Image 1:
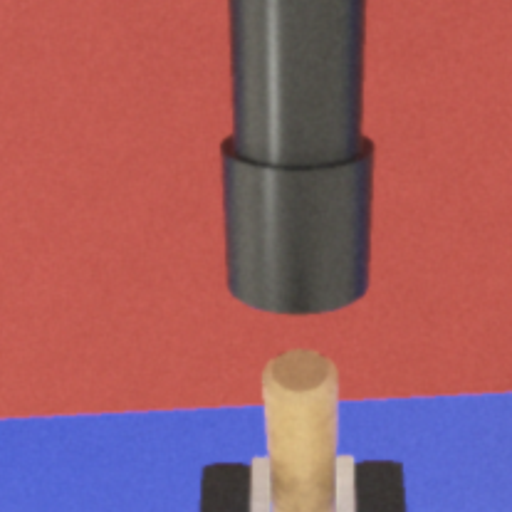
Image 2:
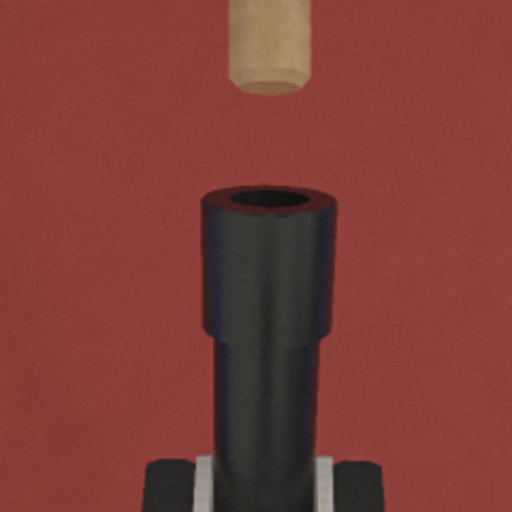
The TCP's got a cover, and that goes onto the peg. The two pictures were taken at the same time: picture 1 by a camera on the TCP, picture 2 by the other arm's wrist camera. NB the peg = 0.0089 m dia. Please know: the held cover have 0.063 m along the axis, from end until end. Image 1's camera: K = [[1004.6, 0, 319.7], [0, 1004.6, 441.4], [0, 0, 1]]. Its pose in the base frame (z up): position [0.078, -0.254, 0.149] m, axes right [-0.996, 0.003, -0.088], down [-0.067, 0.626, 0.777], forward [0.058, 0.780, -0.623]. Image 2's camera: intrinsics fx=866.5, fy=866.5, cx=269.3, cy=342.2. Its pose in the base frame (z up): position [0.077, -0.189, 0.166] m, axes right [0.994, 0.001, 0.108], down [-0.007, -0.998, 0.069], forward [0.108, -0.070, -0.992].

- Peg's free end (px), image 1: [300, 370]
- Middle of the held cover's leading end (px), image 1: [298, 284]
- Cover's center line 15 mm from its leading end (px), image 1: [297, 146]
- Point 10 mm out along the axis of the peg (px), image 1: [298, 308]
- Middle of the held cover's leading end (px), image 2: [269, 198]
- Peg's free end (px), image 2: [269, 87]
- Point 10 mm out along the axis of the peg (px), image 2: [269, 180]
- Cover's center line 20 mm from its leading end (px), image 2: [266, 362]
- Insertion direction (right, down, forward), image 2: [0.00, -1.00, -0.06]
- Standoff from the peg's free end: 11.8 mm
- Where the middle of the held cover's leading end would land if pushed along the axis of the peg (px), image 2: [269, 91]
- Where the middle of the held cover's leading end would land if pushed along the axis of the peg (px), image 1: [300, 358]
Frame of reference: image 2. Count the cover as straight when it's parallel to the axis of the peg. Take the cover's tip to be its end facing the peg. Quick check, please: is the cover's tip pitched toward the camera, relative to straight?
Yes
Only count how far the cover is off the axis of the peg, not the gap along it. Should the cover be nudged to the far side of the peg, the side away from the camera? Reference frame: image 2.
No
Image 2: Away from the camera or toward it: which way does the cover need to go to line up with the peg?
toward
